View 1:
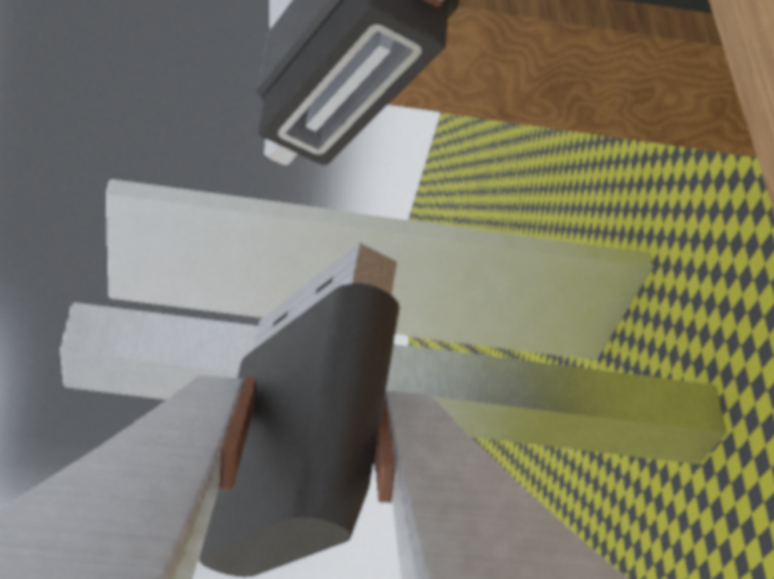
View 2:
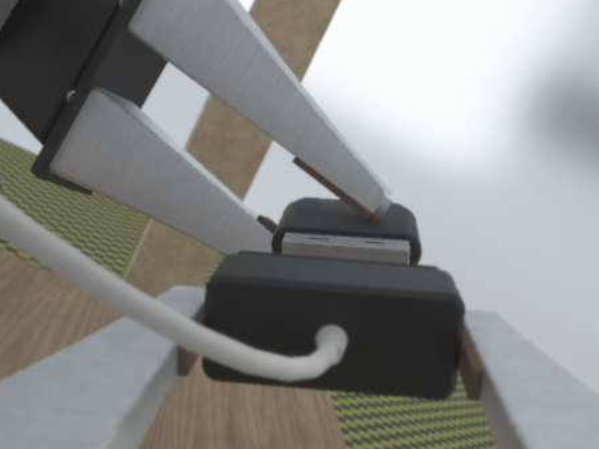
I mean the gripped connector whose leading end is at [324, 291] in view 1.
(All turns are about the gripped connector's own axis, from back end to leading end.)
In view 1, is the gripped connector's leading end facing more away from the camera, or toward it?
away

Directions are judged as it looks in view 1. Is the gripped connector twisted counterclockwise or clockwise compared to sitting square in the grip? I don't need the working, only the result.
clockwise

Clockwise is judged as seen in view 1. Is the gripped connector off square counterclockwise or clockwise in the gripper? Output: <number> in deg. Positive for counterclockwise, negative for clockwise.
-29.2
